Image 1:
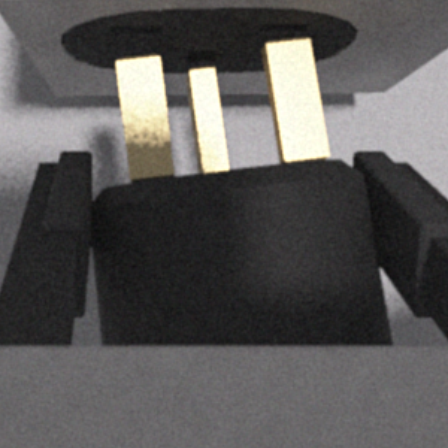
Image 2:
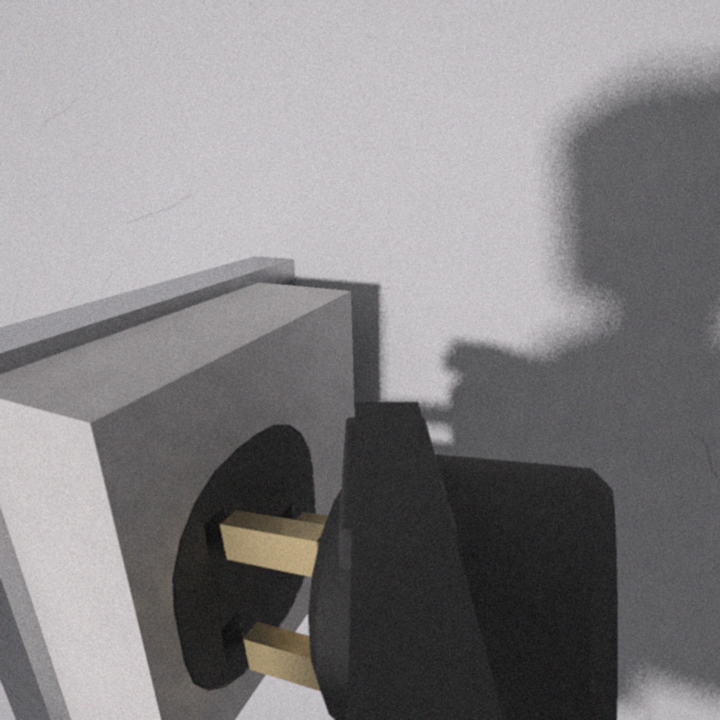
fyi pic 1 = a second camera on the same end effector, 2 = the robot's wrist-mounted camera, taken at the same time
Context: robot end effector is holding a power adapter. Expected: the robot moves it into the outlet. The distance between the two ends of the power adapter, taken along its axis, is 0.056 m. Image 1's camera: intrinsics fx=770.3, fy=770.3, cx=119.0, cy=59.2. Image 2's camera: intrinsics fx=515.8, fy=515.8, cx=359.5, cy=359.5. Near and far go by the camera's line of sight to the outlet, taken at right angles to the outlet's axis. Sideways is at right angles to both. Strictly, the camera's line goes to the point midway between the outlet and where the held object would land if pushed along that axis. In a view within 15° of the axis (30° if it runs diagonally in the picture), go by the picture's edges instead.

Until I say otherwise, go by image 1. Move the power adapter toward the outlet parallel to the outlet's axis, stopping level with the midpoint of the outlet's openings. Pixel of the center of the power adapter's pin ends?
(203, 46)
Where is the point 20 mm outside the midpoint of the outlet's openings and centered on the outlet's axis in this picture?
(209, 171)
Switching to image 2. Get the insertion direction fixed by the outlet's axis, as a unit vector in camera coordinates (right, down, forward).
[-0.90, -0.14, 0.41]
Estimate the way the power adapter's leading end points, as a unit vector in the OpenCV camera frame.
[-0.91, -0.01, 0.41]
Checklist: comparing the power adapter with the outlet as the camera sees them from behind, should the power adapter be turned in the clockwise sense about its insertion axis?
No
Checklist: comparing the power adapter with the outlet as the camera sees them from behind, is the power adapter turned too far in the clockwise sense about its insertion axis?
Yes
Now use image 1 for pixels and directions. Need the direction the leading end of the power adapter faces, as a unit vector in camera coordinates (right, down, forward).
[-0.12, -0.97, 0.20]
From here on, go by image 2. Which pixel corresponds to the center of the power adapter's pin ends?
(271, 555)
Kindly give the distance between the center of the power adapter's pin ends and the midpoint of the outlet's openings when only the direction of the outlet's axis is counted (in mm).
2.7
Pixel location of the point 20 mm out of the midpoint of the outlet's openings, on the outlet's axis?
(356, 584)
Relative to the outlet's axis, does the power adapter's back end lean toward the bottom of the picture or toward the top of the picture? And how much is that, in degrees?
6° up
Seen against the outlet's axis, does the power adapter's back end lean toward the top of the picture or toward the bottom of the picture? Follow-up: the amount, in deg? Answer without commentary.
6° up
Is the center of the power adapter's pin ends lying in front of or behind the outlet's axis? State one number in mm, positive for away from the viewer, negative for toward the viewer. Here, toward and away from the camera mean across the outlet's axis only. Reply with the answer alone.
0.3
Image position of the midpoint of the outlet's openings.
(259, 550)
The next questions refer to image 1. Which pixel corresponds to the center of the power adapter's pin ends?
(204, 62)
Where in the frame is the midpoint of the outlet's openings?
(205, 46)
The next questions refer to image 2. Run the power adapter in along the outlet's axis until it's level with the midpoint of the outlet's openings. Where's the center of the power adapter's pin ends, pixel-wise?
(259, 551)
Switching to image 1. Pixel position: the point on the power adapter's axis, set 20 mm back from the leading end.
(221, 188)
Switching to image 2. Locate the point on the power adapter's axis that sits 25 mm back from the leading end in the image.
(401, 581)
